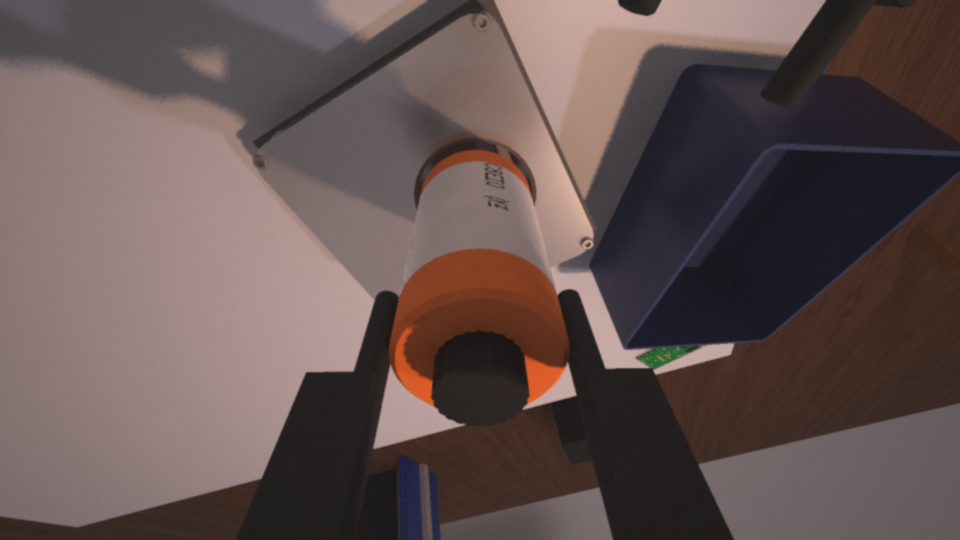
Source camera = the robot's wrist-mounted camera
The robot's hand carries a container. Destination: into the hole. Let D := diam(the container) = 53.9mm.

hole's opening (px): (475, 198)
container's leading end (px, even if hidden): (475, 201)
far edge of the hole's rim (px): (476, 246)
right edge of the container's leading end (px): (525, 200)
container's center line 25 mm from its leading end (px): (476, 227)
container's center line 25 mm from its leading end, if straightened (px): (476, 227)
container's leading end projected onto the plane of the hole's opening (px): (475, 197)
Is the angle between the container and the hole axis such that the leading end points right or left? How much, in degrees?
0°
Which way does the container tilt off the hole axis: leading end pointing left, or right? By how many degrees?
0°
